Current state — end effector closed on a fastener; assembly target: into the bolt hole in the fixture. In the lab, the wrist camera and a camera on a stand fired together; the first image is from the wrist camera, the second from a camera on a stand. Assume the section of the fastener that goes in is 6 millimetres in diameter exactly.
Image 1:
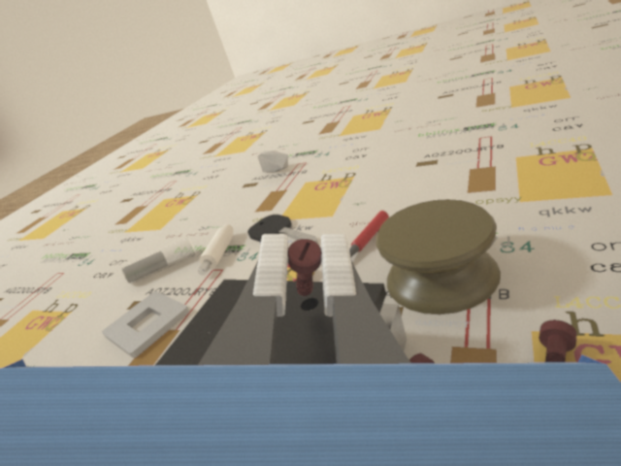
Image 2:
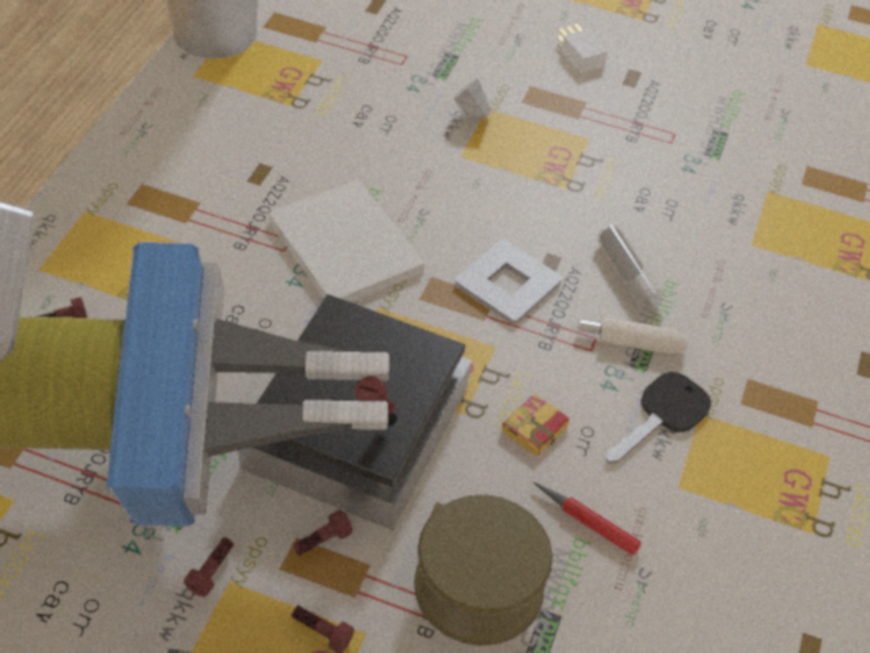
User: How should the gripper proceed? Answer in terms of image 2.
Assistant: Tilt the fastener's back end 20.2° right and 17.5° farther from the camera, pivoting on its tip. Then slide it straight in.
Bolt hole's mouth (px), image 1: (309, 304)
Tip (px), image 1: (304, 289)
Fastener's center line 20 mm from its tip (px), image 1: (304, 258)
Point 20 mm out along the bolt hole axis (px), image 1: (293, 262)
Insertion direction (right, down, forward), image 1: [0.28, 0.82, 0.49]
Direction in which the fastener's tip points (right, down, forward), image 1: [-0.01, 0.63, 0.78]
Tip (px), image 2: (388, 408)
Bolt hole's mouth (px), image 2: (388, 419)
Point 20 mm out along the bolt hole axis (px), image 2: (390, 389)
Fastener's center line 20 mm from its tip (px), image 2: (371, 392)
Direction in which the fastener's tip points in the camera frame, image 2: [0.30, 0.38, 0.88]
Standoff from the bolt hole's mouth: 7 mm
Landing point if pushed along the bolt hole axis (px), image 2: (388, 419)
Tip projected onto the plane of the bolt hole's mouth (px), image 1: (310, 304)

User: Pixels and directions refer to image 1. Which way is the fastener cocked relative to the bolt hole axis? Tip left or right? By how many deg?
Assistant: Left, 10.7°
